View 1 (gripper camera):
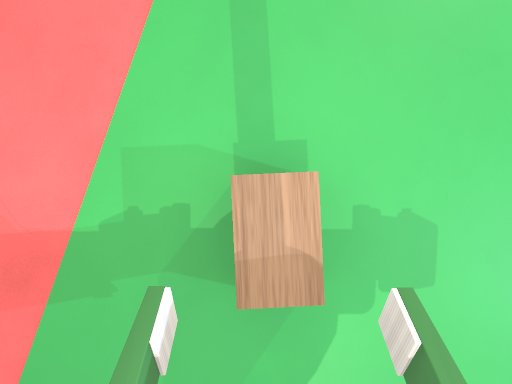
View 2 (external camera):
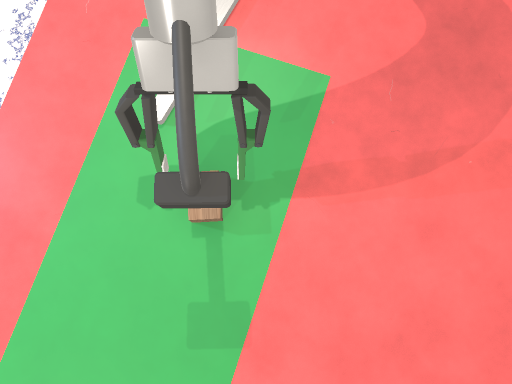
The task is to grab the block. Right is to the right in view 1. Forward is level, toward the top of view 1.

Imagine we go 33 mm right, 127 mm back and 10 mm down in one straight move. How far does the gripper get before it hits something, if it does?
All the way
